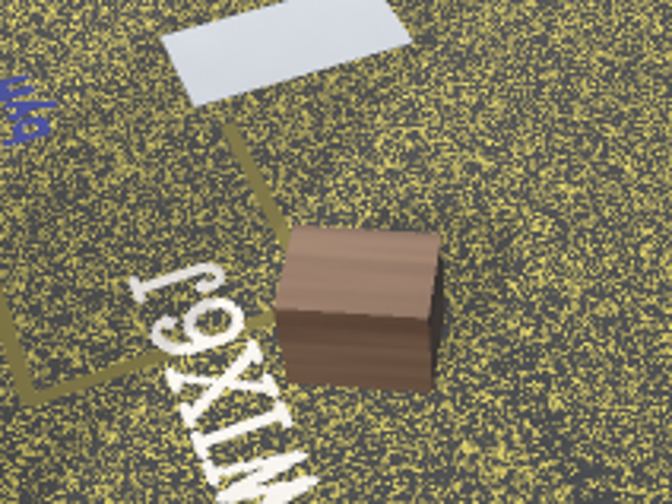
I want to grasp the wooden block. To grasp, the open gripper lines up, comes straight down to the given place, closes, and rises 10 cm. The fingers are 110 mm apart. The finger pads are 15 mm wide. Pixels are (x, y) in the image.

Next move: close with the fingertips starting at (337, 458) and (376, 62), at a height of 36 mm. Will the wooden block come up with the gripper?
No
